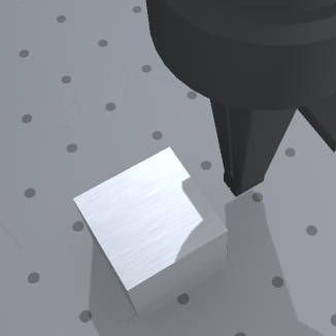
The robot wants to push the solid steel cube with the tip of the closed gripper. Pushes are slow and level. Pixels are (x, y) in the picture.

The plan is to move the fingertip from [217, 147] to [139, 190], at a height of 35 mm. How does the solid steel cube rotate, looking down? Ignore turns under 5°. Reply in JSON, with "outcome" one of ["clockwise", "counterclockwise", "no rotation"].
{"outcome": "counterclockwise"}
